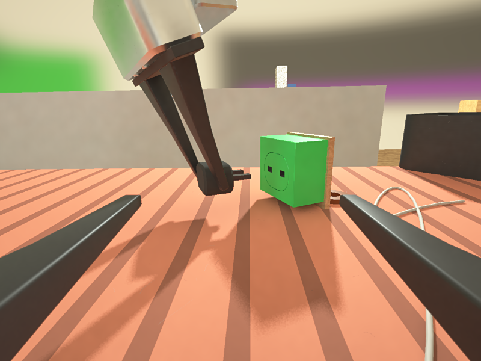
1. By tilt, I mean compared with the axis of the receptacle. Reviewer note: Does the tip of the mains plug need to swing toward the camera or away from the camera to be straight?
The tip needs to swing 7° away from the camera.
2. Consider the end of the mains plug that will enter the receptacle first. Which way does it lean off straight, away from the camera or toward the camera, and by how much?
Toward the camera, 7°
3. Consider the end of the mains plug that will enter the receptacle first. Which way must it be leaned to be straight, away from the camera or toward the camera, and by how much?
Away from the camera, 7°
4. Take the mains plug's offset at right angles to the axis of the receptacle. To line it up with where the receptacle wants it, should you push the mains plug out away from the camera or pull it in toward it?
Pull in
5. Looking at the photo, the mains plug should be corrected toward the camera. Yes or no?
Yes
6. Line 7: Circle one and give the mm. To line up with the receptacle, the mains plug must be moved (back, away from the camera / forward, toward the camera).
Forward, toward the camera, 7.5 mm
